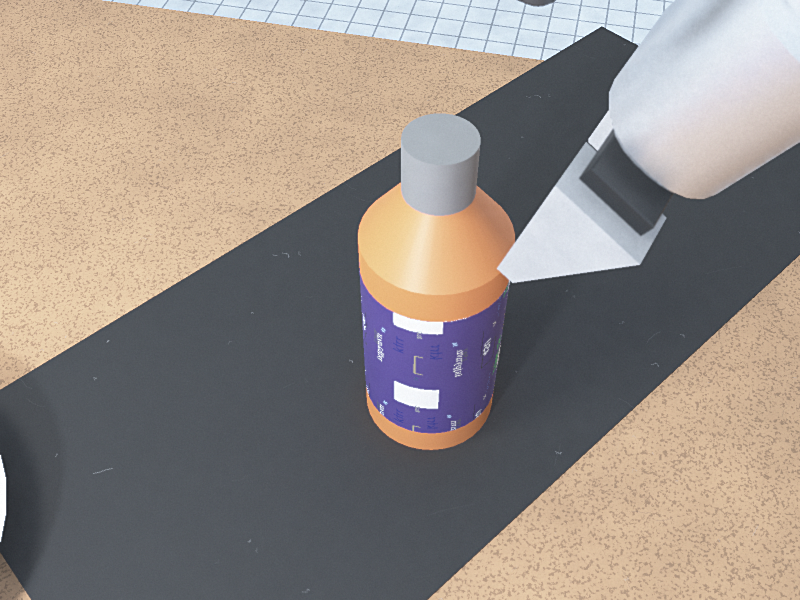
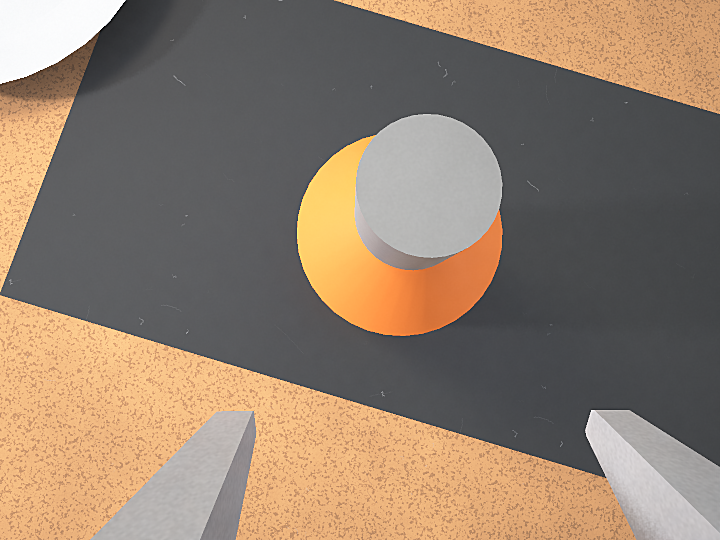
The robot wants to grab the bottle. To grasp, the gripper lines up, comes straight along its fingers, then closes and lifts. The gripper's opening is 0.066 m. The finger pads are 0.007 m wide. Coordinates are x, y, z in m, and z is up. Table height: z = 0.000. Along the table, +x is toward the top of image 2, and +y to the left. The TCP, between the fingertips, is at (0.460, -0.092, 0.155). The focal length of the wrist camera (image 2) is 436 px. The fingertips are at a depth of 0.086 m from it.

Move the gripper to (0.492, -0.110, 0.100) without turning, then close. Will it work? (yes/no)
no

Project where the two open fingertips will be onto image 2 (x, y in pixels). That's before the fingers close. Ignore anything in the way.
(349, 278) and (547, 279)

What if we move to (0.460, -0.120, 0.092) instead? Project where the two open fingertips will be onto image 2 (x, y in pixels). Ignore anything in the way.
(377, 375) and (569, 374)

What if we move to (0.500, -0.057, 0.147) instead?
(107, 229) and (404, 231)
